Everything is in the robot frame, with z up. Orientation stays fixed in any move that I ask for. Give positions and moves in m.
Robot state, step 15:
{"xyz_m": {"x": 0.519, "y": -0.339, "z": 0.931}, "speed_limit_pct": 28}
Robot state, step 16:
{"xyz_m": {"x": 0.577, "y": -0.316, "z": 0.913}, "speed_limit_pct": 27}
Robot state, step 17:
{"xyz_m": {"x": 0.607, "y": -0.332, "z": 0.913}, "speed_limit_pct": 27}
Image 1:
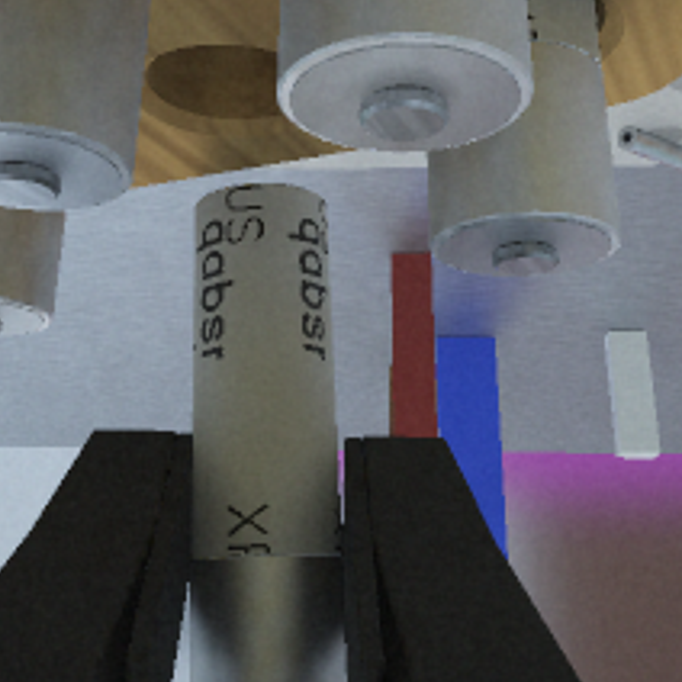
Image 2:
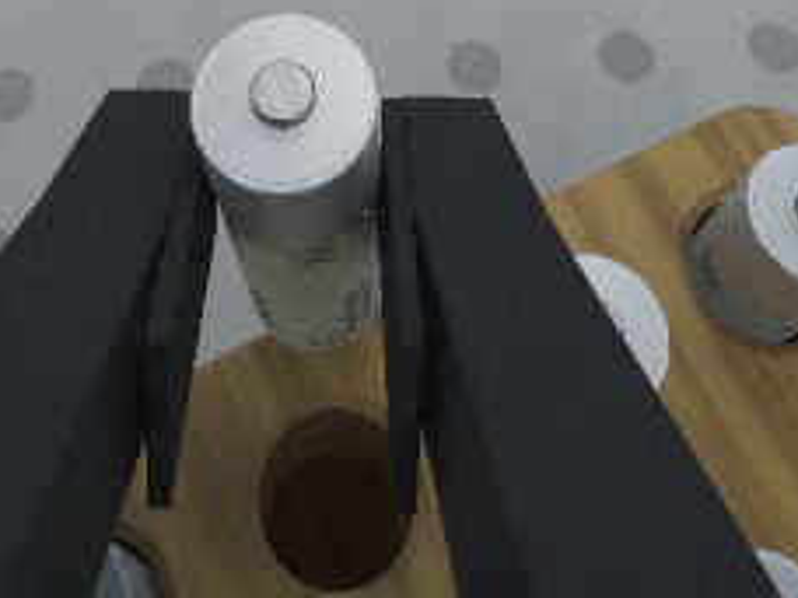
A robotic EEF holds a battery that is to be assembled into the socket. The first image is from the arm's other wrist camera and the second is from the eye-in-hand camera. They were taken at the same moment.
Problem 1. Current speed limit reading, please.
27%

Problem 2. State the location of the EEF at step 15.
{"x": 0.519, "y": -0.339, "z": 0.931}

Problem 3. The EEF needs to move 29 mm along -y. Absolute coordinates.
{"x": 0.607, "y": -0.361, "z": 0.913}
